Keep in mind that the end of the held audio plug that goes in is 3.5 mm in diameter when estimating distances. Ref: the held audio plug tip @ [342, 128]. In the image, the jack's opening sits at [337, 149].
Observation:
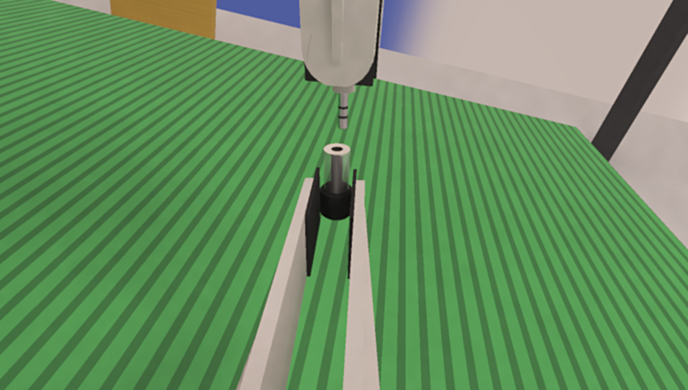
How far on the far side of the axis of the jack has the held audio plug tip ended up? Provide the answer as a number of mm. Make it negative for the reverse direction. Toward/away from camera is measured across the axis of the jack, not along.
13.8

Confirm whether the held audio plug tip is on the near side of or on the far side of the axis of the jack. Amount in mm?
13.8 mm to the far side

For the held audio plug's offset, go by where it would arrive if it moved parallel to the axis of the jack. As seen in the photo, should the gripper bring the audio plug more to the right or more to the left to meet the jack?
It should bring it more to the left.

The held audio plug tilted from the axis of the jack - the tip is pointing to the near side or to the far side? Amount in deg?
2 deg to the near side
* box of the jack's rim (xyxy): [331, 146, 343, 151]
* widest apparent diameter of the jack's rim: 12 px
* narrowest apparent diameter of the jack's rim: 5 px
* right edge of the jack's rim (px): [343, 149]
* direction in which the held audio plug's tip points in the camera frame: [-0.03, 0.87, 0.49]
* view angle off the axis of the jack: 65 deg
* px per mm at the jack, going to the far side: 1.3
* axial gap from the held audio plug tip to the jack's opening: 1.9 mm
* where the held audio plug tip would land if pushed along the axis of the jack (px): [342, 133]
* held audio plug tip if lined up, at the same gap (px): [337, 144]
